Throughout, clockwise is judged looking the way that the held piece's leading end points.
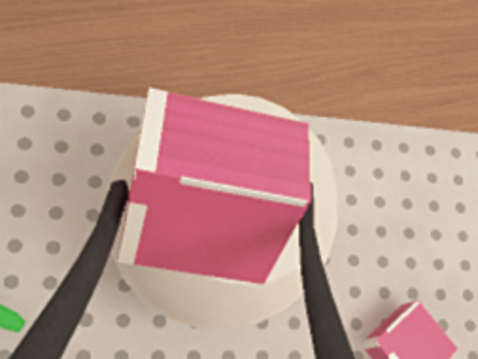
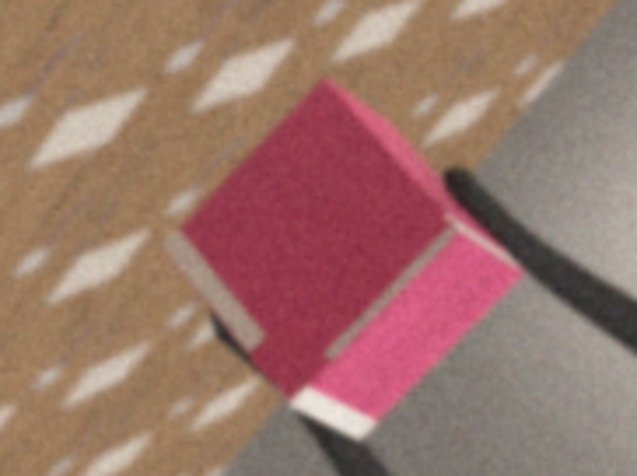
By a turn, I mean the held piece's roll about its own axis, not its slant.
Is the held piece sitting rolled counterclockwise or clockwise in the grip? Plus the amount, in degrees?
clockwise, 18°

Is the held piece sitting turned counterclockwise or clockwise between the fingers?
clockwise
